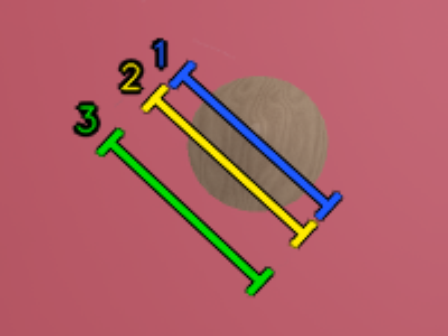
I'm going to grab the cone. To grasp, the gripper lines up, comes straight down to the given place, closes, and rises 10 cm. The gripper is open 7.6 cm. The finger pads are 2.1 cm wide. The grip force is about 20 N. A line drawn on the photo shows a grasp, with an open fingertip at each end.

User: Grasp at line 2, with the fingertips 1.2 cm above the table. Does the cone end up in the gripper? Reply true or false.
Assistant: false
